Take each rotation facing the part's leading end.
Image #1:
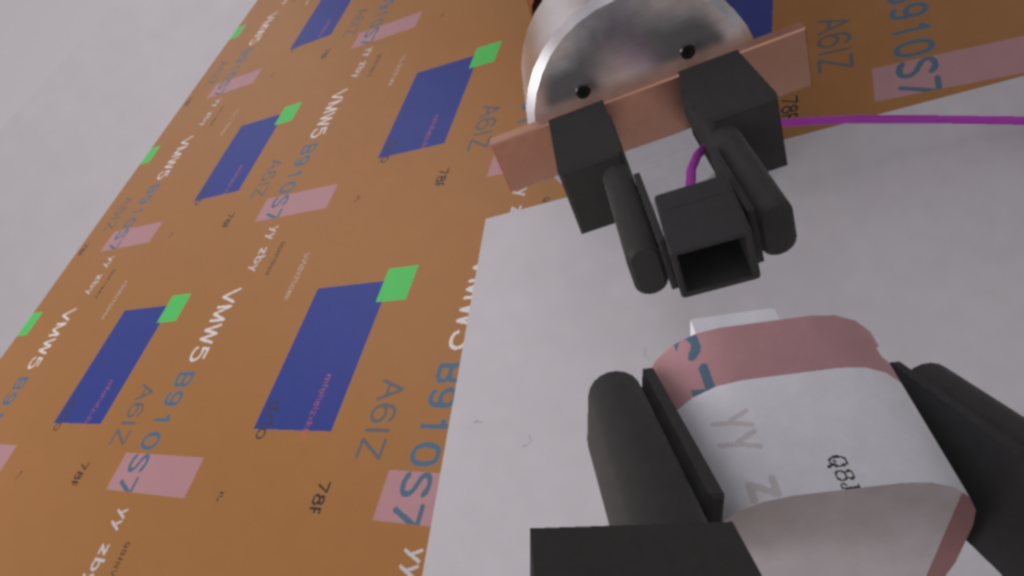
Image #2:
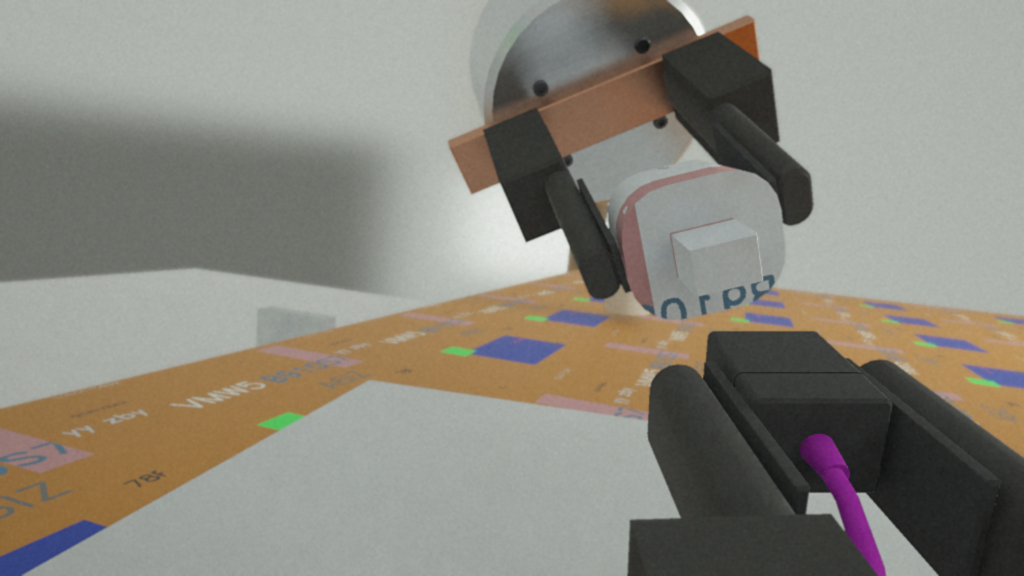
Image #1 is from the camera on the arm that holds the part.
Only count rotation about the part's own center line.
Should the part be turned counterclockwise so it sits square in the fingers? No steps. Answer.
Yes
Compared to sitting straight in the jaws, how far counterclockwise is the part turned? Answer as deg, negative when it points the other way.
-8
